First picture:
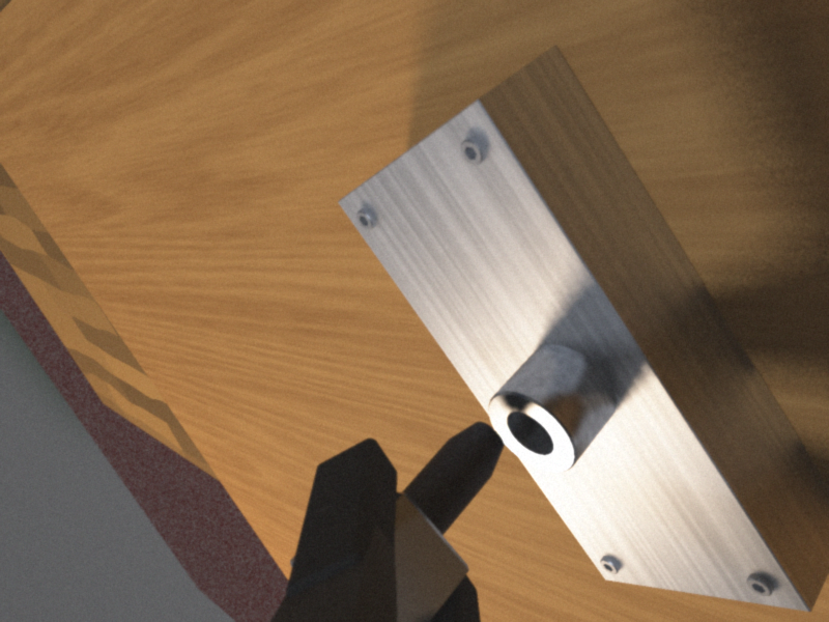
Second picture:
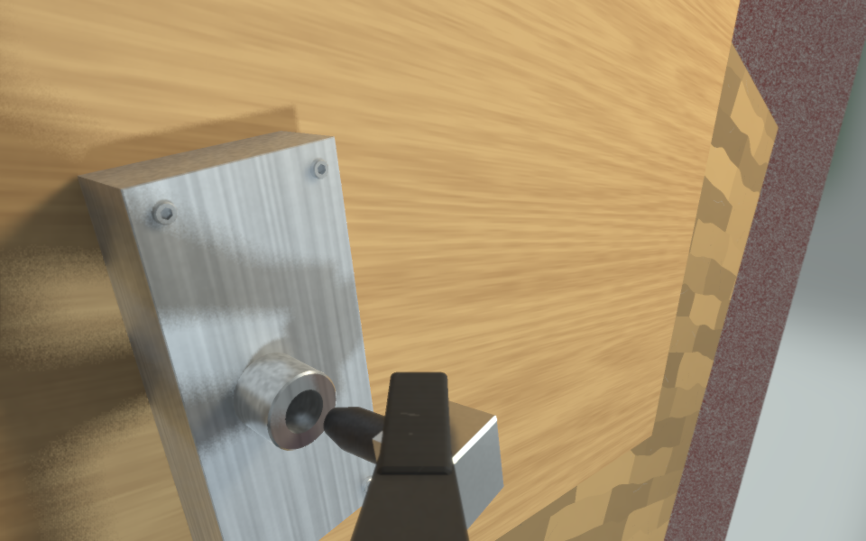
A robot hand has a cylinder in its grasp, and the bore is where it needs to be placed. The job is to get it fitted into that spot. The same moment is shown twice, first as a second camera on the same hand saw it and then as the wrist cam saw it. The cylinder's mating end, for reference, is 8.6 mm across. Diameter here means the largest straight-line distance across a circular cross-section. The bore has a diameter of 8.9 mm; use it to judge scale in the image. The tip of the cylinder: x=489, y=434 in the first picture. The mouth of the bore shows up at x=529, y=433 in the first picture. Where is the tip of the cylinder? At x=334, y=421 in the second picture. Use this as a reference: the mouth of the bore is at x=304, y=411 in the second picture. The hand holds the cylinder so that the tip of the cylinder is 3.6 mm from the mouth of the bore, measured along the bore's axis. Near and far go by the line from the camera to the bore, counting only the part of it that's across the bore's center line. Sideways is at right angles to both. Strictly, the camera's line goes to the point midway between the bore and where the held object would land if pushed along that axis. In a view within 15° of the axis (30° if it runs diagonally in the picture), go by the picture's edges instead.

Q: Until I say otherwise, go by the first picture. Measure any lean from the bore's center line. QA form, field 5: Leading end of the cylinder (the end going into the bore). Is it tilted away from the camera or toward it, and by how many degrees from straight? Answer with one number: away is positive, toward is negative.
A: -6°

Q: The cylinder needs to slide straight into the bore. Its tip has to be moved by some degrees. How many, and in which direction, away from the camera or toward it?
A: 6 degrees, away from the camera.

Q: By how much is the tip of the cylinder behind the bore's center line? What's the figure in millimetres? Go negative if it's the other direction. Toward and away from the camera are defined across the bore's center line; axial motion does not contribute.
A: +2.2

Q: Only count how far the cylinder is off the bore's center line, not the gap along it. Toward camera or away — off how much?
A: 2.2 mm away from the camera.

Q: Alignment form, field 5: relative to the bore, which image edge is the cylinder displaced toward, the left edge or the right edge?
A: Left edge

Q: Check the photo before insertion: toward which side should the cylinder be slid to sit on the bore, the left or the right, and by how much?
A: The right, 4.5 mm
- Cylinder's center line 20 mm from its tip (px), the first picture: x=406, y=531
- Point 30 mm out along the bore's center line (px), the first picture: x=405, y=580
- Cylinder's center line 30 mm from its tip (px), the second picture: x=458, y=470
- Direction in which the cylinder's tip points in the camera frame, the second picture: [-0.79, -0.12, 0.60]
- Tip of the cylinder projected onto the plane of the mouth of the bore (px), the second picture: x=323, y=414
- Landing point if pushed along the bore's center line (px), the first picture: x=503, y=419

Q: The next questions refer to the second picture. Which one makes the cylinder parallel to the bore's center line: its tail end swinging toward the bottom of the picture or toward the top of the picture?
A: Down

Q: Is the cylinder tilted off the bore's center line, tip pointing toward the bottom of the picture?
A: Yes
